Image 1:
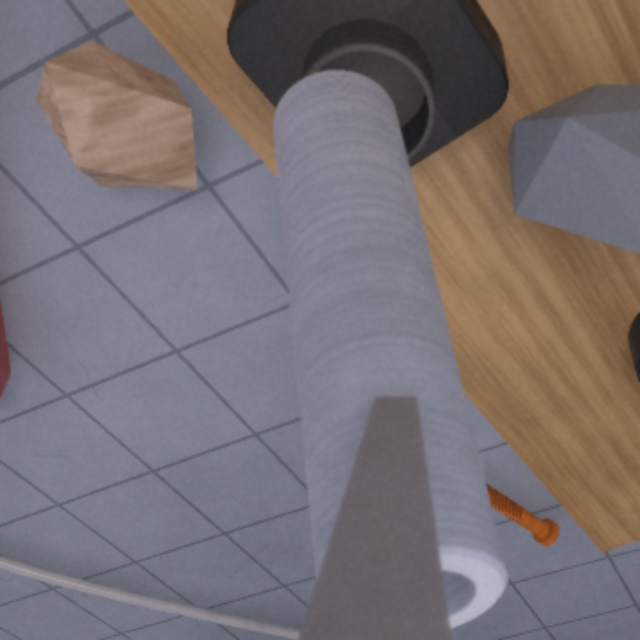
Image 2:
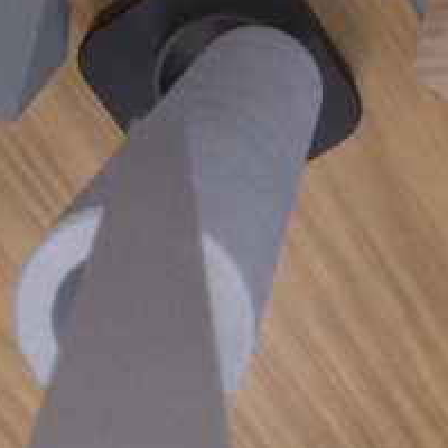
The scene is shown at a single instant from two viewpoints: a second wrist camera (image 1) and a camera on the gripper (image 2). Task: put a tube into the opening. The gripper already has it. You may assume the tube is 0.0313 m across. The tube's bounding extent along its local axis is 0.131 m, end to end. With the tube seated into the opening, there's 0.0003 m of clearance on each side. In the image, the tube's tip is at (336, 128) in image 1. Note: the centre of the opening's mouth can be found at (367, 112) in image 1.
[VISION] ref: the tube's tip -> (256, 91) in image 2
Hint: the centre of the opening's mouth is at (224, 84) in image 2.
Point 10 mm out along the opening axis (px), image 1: (366, 132)
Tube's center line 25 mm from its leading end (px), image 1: (346, 190)
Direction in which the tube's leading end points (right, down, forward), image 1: [-0.16, -0.79, 0.59]
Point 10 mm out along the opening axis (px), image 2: (223, 97)
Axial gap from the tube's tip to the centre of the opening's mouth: 6.8 mm
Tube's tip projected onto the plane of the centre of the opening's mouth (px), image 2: (255, 82)
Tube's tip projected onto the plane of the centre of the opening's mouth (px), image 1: (337, 114)
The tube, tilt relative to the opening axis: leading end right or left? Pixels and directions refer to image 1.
Left
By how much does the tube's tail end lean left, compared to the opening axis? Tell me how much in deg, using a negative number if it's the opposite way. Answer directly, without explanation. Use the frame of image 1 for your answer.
-8.4
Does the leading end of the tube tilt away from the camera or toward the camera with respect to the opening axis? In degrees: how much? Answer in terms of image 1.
4.2 deg toward
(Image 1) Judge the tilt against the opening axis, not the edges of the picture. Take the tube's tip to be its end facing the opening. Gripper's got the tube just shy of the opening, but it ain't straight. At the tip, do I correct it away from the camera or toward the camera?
Away
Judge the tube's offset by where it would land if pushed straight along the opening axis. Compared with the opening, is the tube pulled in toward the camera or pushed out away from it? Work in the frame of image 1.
Pushed out
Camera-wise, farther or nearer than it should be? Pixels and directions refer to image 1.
Farther
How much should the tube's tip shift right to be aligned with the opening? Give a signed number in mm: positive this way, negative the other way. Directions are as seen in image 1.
7.5
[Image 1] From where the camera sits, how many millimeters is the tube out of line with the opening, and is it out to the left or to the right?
7.5 mm, to the left
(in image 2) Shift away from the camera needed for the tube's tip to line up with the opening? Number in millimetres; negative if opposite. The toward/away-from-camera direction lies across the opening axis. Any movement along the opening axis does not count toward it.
0.4
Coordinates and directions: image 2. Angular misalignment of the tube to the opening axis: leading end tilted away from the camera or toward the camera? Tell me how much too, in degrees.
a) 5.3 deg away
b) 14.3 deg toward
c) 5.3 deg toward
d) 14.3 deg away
a
